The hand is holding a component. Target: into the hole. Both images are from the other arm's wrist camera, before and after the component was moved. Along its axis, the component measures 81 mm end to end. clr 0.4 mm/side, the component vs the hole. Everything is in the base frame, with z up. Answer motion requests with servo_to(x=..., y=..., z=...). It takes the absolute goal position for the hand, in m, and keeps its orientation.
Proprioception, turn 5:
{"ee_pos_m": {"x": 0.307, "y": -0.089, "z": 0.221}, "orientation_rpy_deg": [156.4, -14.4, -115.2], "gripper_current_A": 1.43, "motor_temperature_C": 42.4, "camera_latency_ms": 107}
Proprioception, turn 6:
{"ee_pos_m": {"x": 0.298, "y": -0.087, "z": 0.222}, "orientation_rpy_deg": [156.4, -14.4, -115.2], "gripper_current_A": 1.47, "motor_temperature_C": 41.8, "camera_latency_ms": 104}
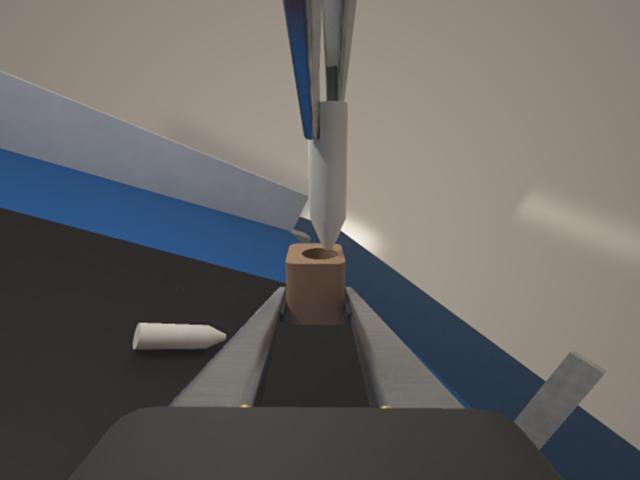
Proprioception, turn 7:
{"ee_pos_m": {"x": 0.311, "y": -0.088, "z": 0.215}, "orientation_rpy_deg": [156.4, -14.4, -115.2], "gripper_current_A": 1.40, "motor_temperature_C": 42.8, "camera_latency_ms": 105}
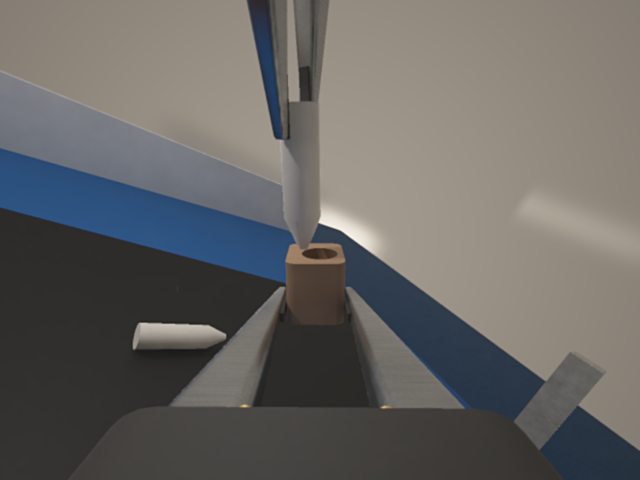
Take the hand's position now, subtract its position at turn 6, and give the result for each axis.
{"x": 0.013, "y": -0.001, "z": -0.007}
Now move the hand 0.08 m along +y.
servo_to(x=0.311, y=-0.008, z=0.215)
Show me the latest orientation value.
[156.4, -14.4, -115.2]
